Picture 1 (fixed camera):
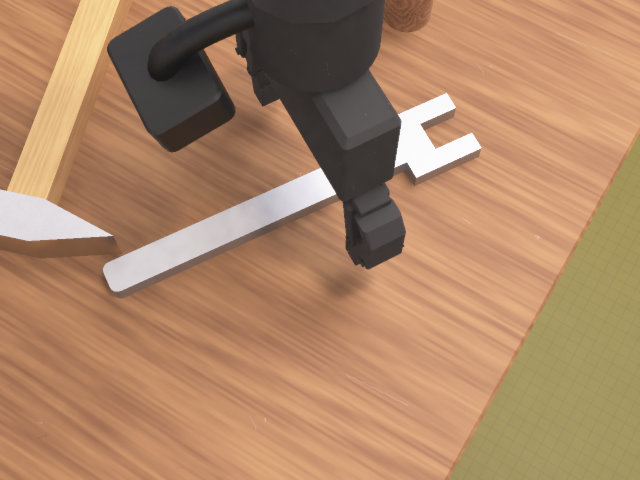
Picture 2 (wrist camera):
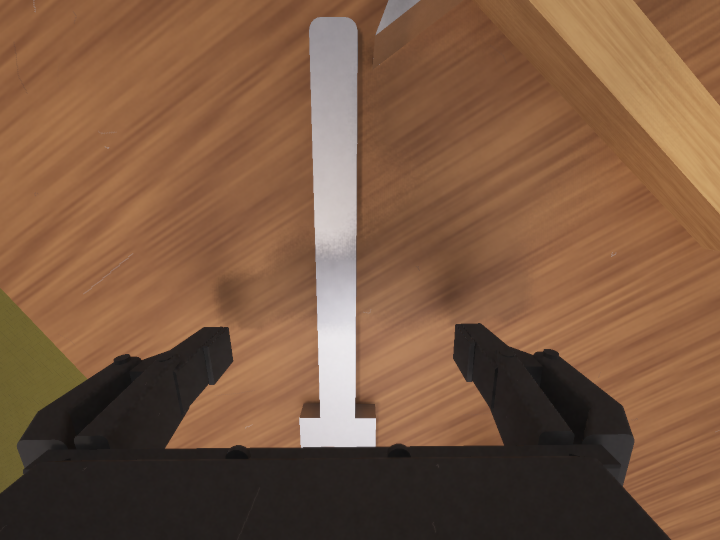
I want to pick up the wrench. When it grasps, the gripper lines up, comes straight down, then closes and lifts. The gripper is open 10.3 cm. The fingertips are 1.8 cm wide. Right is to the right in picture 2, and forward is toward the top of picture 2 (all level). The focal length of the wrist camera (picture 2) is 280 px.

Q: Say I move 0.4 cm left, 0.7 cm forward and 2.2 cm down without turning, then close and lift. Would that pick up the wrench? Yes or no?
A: Yes
